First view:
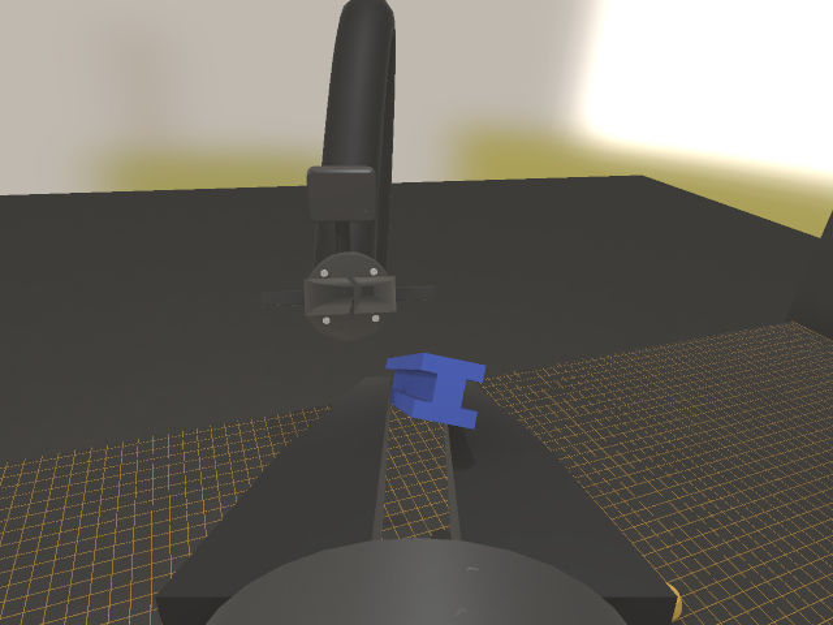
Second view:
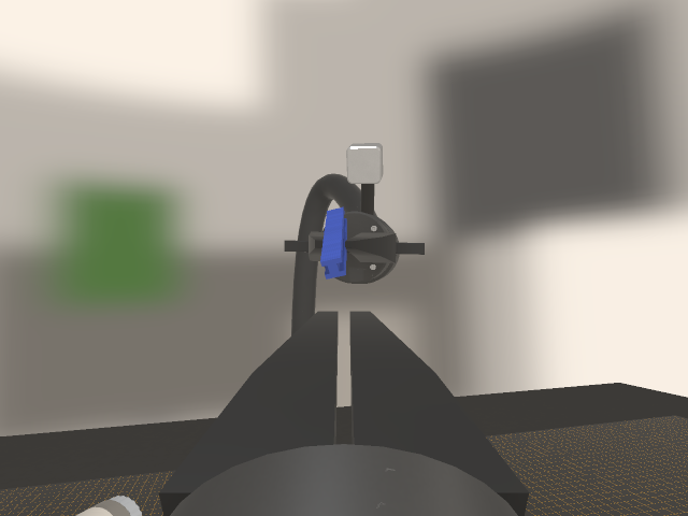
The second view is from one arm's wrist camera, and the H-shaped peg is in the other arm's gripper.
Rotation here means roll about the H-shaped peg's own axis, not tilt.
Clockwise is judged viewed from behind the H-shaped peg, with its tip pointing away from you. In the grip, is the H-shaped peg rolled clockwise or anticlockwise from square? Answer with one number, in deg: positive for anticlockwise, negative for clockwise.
-11.4
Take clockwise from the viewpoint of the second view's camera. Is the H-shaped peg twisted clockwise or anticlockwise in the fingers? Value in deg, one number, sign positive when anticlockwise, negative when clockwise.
11.4
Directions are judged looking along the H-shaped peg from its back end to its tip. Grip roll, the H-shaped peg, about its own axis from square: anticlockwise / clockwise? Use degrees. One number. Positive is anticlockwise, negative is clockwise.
-11.4
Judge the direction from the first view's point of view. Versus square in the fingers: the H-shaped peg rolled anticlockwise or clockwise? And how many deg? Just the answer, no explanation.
Clockwise, 11.4°
